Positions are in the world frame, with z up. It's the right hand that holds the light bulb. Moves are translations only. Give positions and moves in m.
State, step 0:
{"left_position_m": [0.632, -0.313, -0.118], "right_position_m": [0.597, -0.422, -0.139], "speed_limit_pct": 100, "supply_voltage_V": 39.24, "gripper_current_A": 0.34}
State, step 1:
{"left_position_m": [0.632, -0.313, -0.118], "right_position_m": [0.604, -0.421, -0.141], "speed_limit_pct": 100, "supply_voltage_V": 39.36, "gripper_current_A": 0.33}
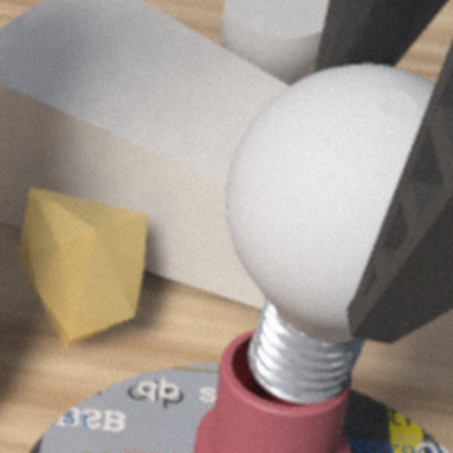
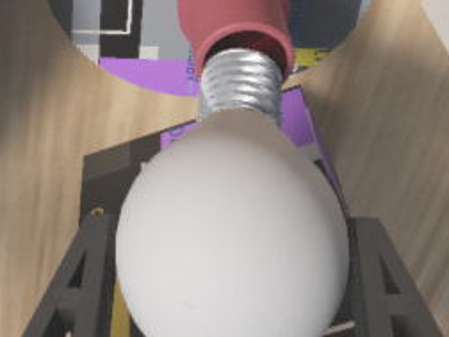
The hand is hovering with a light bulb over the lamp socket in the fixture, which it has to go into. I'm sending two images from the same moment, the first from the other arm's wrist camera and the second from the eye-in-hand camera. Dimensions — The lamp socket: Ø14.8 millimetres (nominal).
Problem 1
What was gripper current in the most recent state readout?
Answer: 0.33 A
